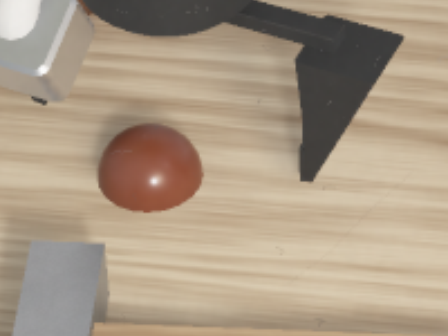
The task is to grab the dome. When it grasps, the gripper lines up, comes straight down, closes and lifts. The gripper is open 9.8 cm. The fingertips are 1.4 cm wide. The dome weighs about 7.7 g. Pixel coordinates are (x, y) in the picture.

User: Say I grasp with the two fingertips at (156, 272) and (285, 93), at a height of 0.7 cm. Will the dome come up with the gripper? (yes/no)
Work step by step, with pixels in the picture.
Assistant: Way in: clear.
Between the pads: nothing. They close 0.4 cm to the side of it.
Answer: no
